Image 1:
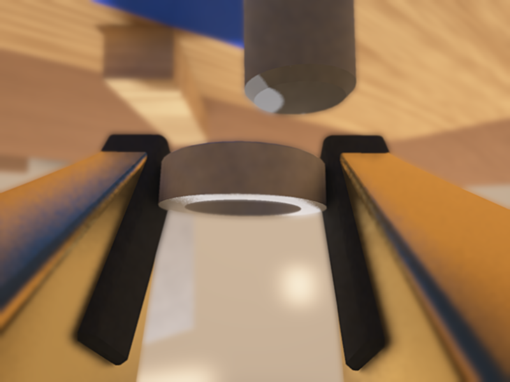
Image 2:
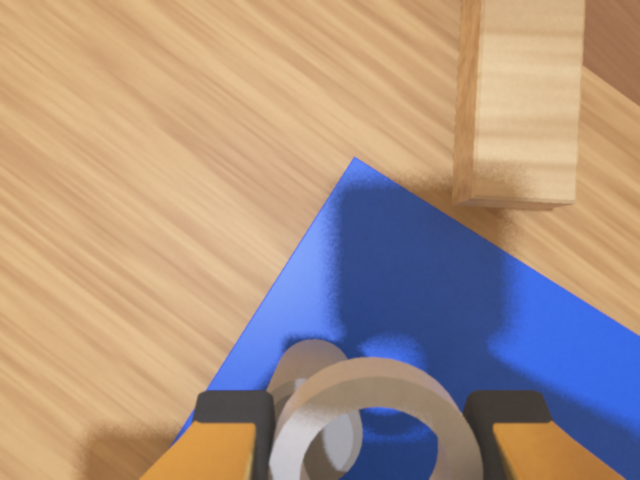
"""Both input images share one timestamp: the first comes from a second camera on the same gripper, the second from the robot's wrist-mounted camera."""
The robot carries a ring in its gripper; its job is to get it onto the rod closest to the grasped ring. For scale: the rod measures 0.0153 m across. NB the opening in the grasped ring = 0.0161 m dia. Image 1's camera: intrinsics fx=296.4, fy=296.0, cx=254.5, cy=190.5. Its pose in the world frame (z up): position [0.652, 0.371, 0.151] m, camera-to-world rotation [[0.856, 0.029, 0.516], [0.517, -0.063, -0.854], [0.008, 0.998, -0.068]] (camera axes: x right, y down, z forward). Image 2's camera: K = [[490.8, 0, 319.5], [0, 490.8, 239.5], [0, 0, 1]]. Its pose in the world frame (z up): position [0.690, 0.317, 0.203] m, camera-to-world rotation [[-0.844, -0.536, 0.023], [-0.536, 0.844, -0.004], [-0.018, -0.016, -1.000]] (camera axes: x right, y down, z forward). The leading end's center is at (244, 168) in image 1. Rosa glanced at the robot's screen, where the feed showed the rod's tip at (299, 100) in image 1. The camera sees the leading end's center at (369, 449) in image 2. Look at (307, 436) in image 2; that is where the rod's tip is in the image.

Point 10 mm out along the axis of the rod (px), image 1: (300, 172)
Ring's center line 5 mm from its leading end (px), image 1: (243, 202)
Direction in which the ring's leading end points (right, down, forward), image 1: [0.01, -0.98, 0.20]
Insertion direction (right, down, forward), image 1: [-0.01, -1.00, 0.07]
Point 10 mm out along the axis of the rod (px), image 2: (303, 470)
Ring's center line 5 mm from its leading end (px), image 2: (374, 474)
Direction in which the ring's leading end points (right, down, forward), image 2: [0.00, -0.12, 0.99]
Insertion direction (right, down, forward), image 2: [0.02, 0.02, 1.00]
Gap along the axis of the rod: 0.9 cm
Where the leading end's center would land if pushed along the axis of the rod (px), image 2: (364, 421)
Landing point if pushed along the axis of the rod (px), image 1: (243, 106)
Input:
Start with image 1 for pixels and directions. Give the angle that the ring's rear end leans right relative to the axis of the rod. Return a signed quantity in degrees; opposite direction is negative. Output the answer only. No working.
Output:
-0.8
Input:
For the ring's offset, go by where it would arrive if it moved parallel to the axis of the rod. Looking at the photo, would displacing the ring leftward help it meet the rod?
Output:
No
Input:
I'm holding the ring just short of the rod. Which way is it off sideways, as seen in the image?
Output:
Left.
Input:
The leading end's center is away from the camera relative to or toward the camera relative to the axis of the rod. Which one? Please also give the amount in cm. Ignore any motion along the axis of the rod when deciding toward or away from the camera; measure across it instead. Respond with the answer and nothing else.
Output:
Away, 0.2 cm
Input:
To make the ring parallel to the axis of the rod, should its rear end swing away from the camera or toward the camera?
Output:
Away
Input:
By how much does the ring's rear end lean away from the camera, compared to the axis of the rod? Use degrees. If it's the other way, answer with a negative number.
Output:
-7.7
